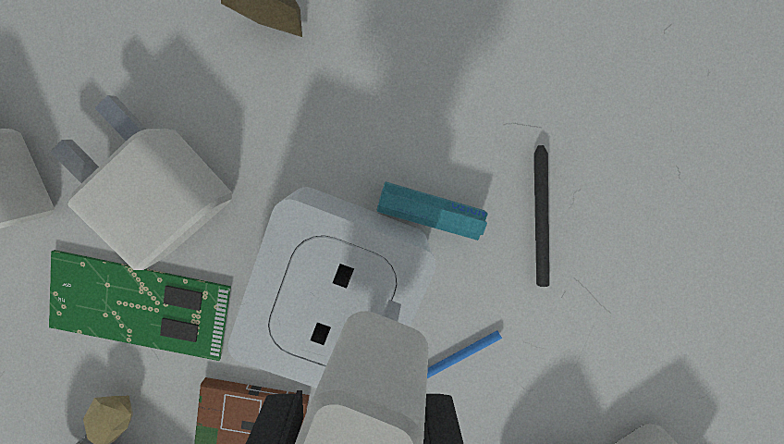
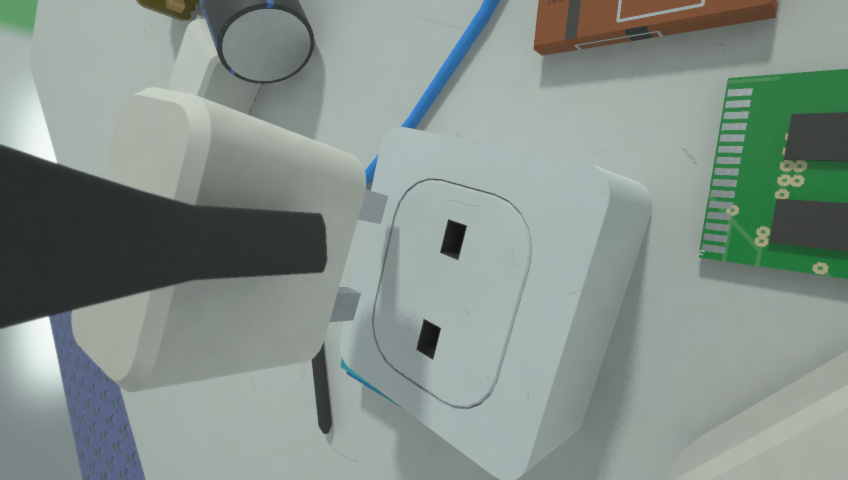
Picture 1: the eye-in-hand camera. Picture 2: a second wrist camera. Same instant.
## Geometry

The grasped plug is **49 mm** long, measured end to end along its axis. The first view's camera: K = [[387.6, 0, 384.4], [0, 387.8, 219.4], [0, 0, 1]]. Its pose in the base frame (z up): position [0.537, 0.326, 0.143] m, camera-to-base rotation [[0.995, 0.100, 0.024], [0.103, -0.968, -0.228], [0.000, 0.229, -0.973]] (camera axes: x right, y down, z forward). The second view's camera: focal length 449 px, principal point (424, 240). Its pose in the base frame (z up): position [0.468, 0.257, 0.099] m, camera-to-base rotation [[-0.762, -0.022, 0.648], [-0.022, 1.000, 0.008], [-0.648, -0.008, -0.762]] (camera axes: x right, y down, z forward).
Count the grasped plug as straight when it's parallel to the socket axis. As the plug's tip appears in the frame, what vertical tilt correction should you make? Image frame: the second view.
Tip tilted up
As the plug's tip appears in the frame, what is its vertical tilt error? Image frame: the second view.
Tip tilted down
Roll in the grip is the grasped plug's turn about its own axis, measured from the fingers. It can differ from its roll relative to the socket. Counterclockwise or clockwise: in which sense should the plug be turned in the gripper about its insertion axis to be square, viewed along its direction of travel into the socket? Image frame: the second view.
Counterclockwise
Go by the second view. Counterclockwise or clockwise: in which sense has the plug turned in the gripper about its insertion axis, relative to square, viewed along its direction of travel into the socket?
Clockwise
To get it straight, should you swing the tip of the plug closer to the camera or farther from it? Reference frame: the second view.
closer
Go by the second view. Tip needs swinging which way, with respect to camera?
Toward the camera.
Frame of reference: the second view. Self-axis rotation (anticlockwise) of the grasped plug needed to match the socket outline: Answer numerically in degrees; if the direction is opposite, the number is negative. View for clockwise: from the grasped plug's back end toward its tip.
-1.5
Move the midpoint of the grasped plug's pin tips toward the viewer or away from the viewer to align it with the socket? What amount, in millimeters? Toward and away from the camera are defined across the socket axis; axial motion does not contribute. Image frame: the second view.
toward, 15.7 mm
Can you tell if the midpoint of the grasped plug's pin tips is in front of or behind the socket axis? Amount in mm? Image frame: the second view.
behind, 15.7 mm
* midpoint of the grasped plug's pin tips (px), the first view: (380, 337)
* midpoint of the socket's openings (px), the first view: (331, 305)
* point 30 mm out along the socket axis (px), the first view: (315, 358)
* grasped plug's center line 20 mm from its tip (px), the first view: (368, 381)
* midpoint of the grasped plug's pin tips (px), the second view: (365, 256)
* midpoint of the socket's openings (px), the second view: (440, 290)
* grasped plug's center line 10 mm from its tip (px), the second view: (333, 253)
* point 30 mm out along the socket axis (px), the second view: (321, 305)
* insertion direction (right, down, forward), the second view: [0.65, 0.01, 0.76]
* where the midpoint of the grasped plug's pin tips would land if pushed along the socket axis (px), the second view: (384, 255)
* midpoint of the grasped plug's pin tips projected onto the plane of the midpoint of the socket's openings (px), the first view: (380, 328)
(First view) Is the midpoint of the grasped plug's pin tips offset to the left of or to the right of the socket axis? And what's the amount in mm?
right, 16.9 mm
